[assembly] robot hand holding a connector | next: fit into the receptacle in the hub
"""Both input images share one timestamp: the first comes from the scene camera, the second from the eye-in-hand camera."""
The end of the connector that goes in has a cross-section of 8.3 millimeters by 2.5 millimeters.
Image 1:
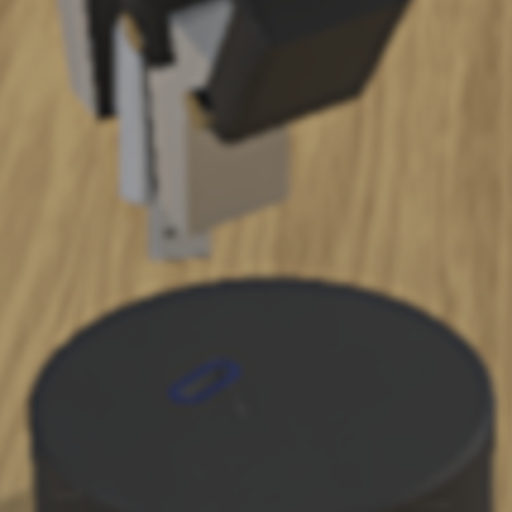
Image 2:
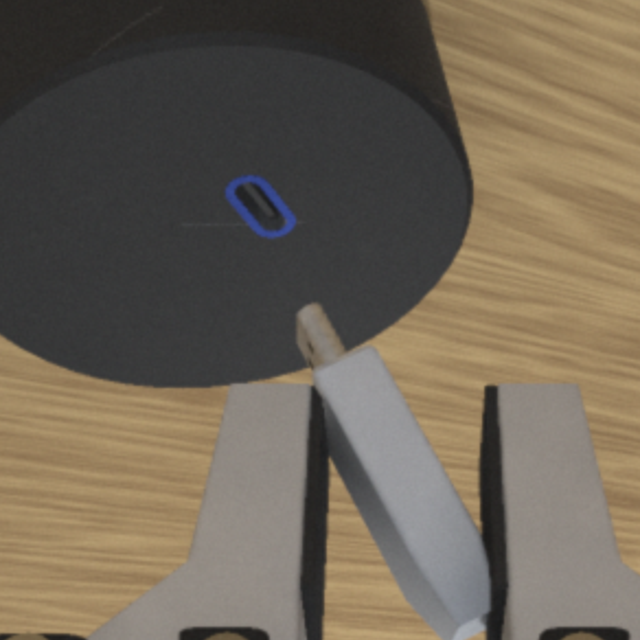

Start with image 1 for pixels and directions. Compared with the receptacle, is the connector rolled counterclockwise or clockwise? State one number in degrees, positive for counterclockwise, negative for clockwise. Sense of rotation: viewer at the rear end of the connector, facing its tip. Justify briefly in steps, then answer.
Across its tip, its midline runs from [148, 261] to [211, 255]
Matched to the receptacle, that would run from [156, 262] to [203, 253]
So it's rolled about 23° clockwise
So: -23
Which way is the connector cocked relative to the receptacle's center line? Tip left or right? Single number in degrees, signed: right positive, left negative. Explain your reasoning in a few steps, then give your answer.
Tip at [180, 258]
10 mm back along its center line: [179, 173]
If it were straight, that would be at [176, 183]
The difference has a component of 3.5 px right
At about 8.61 px/mm, that's 3.5 / 8.61 = 0.4 mm
Its rear end leans asin(0.4 / 10) = 2° that way, so its tip points left
So: -2
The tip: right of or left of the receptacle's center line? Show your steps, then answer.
Tip at [180, 258], receptacle at [204, 382]
Gap along the axis ≈ 16.3 mm
Pushed straight in, it lands at [185, 375]
Its miss has a component of 18.8 px left
Scale that way ≈ 8.37 px/mm
Offset = 18.8 / 8.37 = 2.2 mm
So: left
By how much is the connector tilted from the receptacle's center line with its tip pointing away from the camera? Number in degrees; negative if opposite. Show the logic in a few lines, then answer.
If it were straight, the connector would be seen about 60° from end-on
It's seen about 80° from end-on
Its rear end leans 80 - 60 = 20° farther from the camera, so its tip points closer to the camera
So: -20
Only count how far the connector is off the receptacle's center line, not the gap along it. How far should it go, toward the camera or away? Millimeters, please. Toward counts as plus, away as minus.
+1.7 mm
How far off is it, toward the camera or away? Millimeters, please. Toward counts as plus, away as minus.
-1.7 mm
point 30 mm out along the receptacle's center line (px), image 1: [195, 161]
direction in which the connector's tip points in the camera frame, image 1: [0.01, 0.98, 0.19]
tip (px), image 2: [307, 322]
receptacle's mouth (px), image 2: [261, 207]
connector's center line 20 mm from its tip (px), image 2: [404, 500]
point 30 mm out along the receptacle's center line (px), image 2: [302, 455]
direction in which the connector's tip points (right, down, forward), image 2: [-0.47, -0.83, 0.30]
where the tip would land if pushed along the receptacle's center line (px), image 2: [284, 195]
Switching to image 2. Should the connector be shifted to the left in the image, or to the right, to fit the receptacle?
It should be shifted to the left.
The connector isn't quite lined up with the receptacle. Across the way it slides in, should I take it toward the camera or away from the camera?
away
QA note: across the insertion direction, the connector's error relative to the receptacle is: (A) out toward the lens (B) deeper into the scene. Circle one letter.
A
